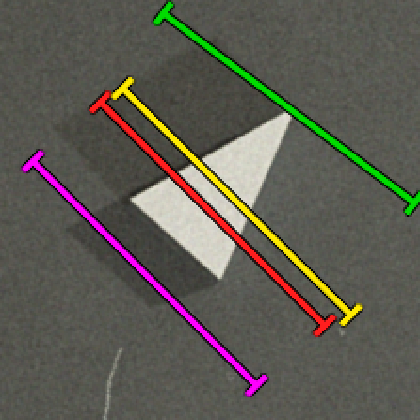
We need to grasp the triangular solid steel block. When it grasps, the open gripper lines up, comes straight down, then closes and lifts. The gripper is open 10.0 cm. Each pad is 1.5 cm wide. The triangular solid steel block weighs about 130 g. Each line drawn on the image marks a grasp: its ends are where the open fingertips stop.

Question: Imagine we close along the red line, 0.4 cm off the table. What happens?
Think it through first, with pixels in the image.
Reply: Open fingertips: (100, 102) and (324, 325)
Way in: clear.
The fingers overlap it by 1.2 cm from their tips.
Width at the pads: 3.0 cm
Once gripped, the pads press on it about 20° from head-on.
Weight: about 130 g
Center of mass: (212, 199), 0.3 cm horizontally from the middle of where it's gripped
The pads can hold that.
Answer: It's held firmly, and lifts cleanly.
